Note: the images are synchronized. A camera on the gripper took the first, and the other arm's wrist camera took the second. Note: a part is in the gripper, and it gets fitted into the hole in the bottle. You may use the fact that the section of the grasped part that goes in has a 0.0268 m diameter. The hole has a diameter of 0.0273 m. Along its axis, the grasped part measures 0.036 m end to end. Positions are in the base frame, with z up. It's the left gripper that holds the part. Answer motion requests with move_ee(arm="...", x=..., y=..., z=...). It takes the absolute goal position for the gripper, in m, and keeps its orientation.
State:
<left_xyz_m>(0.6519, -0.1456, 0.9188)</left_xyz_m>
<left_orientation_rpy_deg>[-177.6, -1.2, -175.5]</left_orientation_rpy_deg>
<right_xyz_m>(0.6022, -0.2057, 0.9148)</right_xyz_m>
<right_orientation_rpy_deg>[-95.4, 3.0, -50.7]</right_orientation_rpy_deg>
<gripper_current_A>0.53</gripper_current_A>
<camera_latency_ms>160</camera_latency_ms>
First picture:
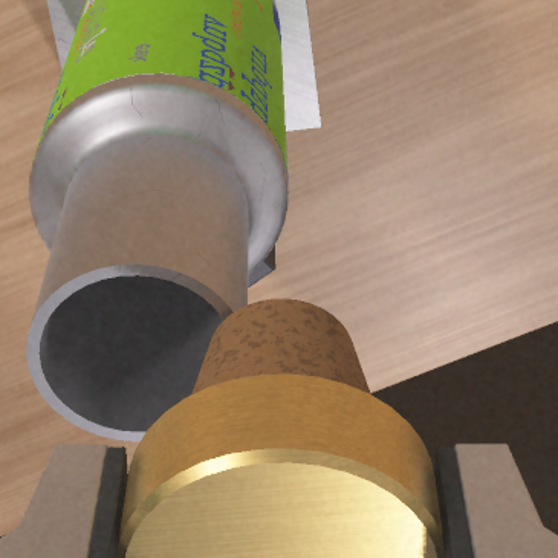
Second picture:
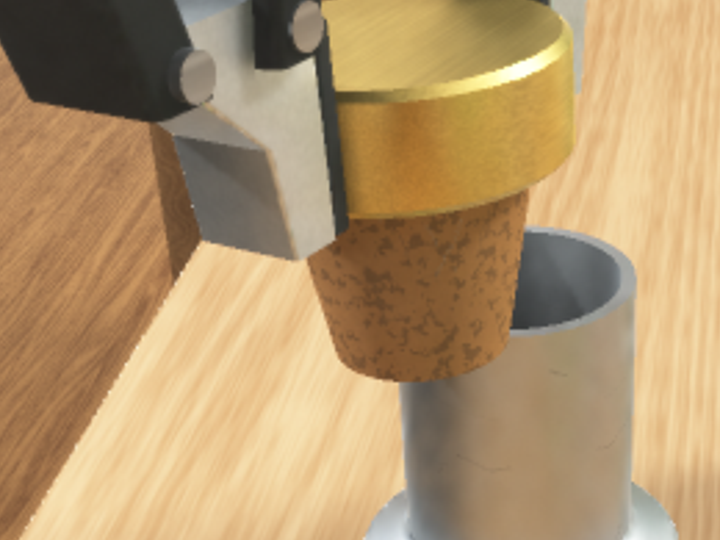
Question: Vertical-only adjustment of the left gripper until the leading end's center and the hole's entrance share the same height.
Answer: move_ee(arm="left", x=0.6519, y=-0.1456, z=0.9182)
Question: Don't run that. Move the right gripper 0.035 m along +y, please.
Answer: move_ee(arm="right", x=0.6022, y=-0.1707, z=0.9148)
